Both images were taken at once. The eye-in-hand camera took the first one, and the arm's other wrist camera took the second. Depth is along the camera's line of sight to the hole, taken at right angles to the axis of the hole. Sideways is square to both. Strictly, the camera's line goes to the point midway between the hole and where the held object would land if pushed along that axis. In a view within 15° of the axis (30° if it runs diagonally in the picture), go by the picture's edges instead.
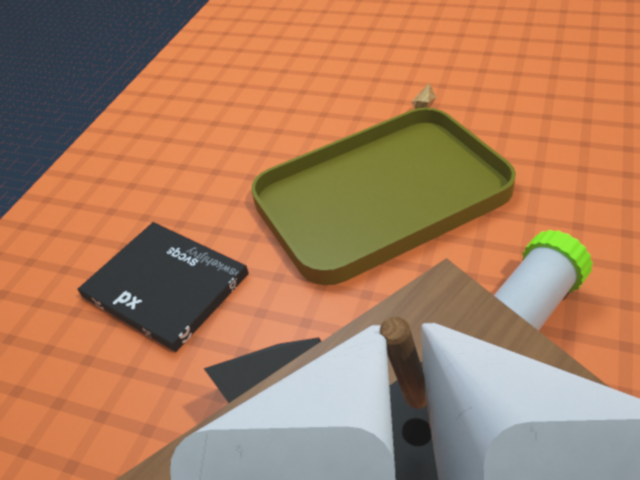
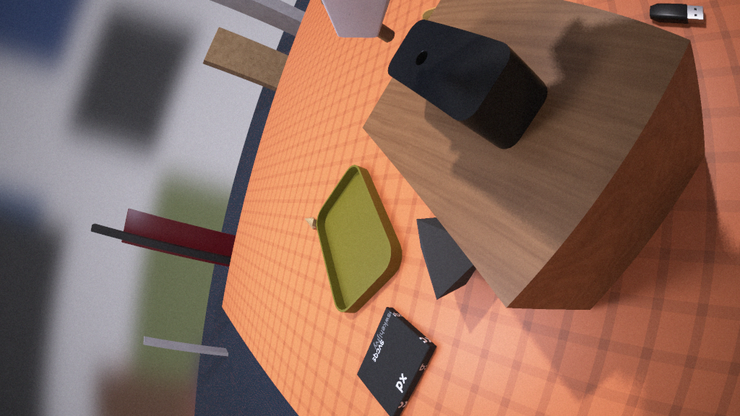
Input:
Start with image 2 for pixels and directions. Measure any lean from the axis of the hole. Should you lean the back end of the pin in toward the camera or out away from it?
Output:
away

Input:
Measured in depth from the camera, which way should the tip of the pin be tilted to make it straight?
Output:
Toward the camera

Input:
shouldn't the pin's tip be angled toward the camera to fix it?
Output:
yes
